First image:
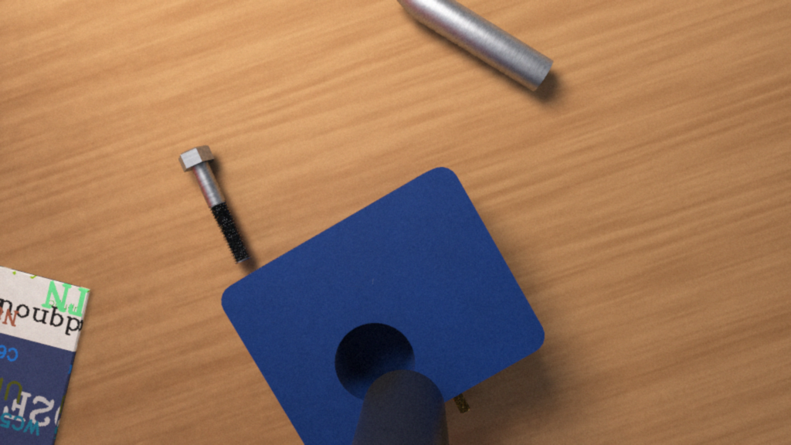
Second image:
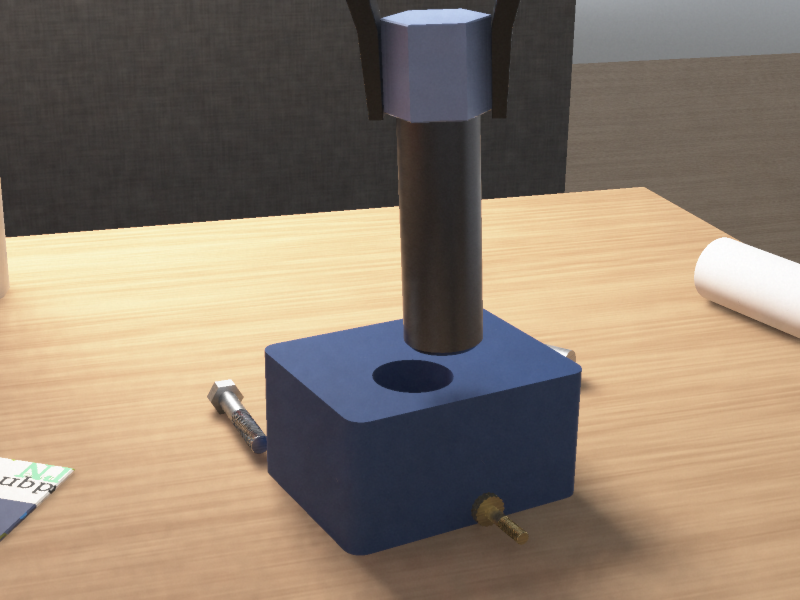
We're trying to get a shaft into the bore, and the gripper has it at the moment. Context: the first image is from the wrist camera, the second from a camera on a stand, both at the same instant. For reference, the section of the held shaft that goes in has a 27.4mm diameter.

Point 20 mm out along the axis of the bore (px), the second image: (413, 323)
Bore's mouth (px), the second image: (412, 375)
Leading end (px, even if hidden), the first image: (404, 408)
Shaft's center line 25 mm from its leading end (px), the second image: (441, 274)
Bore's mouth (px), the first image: (374, 362)
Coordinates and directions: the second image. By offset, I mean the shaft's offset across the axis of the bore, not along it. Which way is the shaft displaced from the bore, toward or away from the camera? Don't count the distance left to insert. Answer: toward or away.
toward
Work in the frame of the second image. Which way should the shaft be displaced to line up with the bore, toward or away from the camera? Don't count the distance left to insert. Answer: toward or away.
away
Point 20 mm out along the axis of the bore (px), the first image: (372, 381)
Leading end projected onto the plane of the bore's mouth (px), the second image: (442, 388)
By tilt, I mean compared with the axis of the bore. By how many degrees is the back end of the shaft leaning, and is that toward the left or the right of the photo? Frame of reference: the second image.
3°, toward the left.
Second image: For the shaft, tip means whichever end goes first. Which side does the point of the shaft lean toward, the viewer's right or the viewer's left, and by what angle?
The viewer's right, 3°
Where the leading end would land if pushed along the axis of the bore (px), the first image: (403, 389)
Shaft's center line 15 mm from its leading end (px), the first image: (402, 426)
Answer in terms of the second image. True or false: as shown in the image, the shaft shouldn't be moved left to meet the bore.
False
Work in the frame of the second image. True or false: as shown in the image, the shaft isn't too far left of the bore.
True
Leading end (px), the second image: (443, 342)
